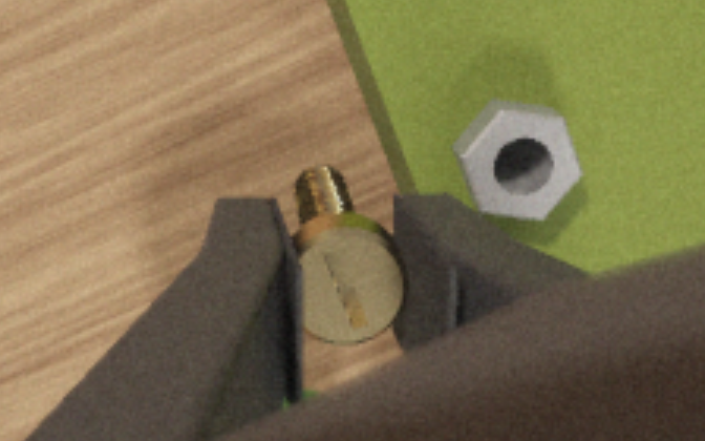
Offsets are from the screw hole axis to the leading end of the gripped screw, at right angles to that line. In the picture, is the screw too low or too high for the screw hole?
It's too low in the picture.

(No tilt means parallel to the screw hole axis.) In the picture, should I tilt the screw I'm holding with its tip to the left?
Yes

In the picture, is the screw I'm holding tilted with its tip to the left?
No

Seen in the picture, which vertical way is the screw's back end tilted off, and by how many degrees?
Down, 2°

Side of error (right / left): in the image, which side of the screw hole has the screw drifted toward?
Left

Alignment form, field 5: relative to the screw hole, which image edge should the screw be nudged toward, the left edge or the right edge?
Right edge

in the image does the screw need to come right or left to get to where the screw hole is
right
